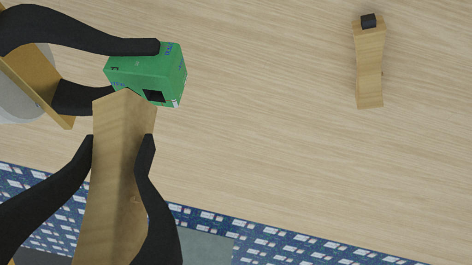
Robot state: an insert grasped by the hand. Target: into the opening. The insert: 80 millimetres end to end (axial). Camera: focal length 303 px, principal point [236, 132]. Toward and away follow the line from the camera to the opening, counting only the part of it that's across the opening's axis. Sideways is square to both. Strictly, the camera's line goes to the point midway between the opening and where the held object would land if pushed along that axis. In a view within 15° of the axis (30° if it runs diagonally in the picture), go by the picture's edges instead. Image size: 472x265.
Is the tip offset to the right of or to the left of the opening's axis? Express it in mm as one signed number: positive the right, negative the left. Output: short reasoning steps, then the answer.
Tip at [127, 93], opening at [154, 95]
Gap along the axis ≈ 8.0 mm
Pushed straight in, it lands at [132, 80]
Its miss has a component of 25.8 px to the left
Scale that way ≈ 2.1 px/mm
Offset = 25.8 / 2.1 = 12.3 mm
=> -12.3
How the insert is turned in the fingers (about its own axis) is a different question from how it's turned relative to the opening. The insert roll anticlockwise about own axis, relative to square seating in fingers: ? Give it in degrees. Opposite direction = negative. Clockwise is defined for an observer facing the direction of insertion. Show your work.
Across its tip, its midline runs from [120, 89] to [133, 98]
Square in the fingers, that would run from [123, 88] to [130, 98]
So it's rolled about 26° anticlockwise
=> +26
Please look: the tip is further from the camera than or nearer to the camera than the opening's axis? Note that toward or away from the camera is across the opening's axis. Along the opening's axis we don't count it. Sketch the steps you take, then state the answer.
Tip at [127, 93], opening at [154, 95]
Gap along the axis ≈ 8.0 mm
Pushed straight in, it lands at [132, 80]
Its miss has a component of 6.0 px nearer to the camera
Scale that way ≈ 1.04 px/mm
Offset = 6.0 / 1.04 = 5.8 mm
=> Nearer
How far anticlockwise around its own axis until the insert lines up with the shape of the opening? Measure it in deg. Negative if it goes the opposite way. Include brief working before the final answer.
Across its tip, its midline runs from [120, 89] to [133, 98]
Matched to the opening, that would run from [123, 88] to [130, 98]
So it's rolled about 24° anticlockwise
=> -24
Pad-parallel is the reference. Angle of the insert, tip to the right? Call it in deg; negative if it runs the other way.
-4
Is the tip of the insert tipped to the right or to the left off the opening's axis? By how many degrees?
14 degrees left
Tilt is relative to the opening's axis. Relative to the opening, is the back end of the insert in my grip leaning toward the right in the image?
Yes
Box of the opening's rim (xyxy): [141, 88, 166, 102]
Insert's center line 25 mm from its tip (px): [122, 141]
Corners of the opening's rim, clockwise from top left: [141, 88], [161, 91], [166, 102], [147, 100]
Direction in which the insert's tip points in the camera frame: [-0.08, -0.90, 0.43]
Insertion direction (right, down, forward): [0.17, -0.86, 0.48]
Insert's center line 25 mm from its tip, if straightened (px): [107, 139]
